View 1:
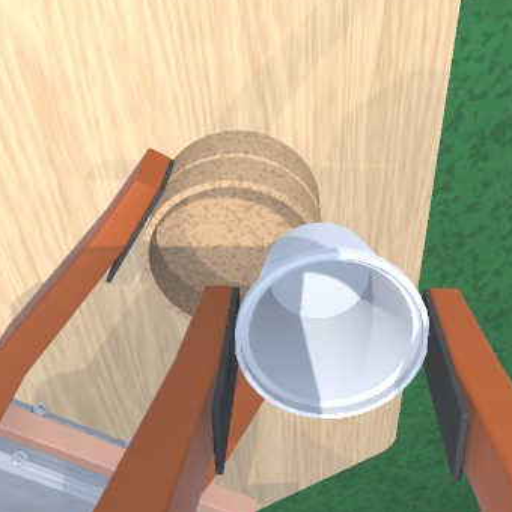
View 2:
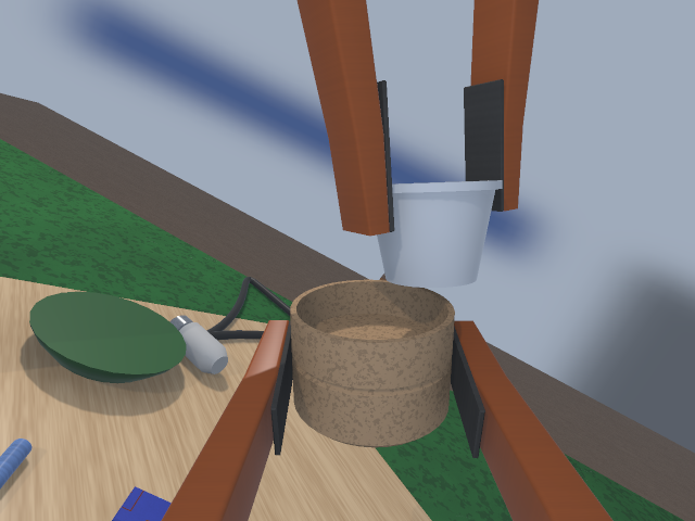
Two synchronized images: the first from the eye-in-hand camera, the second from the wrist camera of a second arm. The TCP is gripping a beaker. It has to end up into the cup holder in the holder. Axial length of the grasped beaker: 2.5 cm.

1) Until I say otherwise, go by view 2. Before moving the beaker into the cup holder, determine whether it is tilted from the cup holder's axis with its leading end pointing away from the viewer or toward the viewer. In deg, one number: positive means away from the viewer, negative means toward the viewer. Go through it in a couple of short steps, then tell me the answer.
If it were straight, the beaker would be seen about 71° from end-on
It's seen about 79° from end-on
Its back end leans 79 - 71 = 8° away from the viewer, so its leading end points toward the viewer
=> -8
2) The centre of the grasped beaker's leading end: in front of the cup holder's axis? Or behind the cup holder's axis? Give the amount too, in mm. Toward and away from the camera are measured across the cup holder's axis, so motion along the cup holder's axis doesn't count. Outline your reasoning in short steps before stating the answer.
View 2: leading end at [430, 278], cup holder at [371, 306]
View 1: leading end at [318, 272], cup holder at [233, 261]
Let g be the gap along the axis, d the offset away from view 2's camera, and s the offset to the right in view 2
s ≈ 14.8 mm
In view 2 it looks 7.7 mm out along the axis: 0.93 g + 0.38 d - 0.03 s = 7.7
In view 1 it looks 0.5 mm out along the axis: 0.58 g - 0.71 d + 0.4 s = 0.5
Solving: g = 4.2 mm, d = 11.1 mm
=> Behind, 11.1 mm
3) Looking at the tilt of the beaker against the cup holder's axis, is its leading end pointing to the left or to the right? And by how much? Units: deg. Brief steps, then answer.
Leading end at [430, 278]
20 mm back along its center line: [430, 202]
If it were straight, that would be at [434, 203]
The difference has a component of 3.3 px to the left
At about 3.98 px/mm, that's 3.3 / 3.98 = 0.8 mm
Its back end leans asin(0.8 / 20) = 2° that way, so its leading end points to the right
=> Right, 2°
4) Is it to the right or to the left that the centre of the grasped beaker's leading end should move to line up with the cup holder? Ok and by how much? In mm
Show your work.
Leading end at [430, 278], cup holder at [371, 306]
Gap along the axis ≈ 4.2 mm
Pushed straight in, it lands at [429, 292]
Its miss has a component of 57.9 px to the right
Scale that way ≈ 3.91 px/mm
Offset = 57.9 / 3.91 = 14.8 mm
=> Left, 14.8 mm
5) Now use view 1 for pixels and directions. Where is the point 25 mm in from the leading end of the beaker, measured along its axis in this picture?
[332, 340]
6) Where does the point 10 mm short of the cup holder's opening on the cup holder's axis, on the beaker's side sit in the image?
[230, 289]
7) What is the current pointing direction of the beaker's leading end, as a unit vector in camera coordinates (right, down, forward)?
[-0.02, -0.37, 0.93]
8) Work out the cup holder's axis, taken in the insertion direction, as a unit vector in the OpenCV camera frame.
[0.02, -0.48, 0.87]
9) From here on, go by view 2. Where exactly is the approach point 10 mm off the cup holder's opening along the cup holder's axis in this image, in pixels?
[371, 268]
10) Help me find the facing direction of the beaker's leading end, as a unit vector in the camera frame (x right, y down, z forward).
[0.03, 0.99, 0.15]
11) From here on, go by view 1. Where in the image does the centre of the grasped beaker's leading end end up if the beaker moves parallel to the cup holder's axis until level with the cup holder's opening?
[317, 261]
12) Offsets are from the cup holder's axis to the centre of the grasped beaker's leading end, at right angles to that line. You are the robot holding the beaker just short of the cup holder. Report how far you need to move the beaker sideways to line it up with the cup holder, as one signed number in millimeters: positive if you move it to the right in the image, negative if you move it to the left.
-18.6 mm
